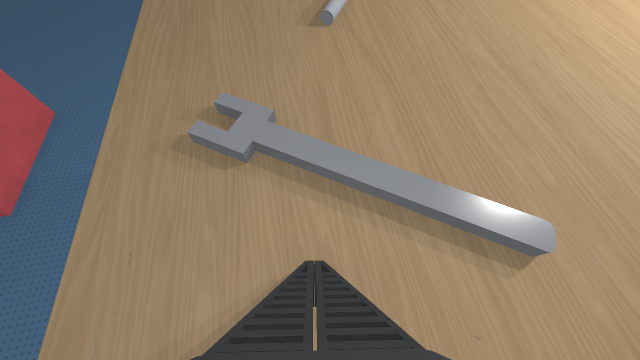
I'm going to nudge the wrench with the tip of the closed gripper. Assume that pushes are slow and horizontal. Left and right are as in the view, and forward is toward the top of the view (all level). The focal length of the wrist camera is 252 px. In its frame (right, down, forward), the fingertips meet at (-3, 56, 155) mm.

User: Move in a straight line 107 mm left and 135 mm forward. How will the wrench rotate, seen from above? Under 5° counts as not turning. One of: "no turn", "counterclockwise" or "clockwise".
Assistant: clockwise
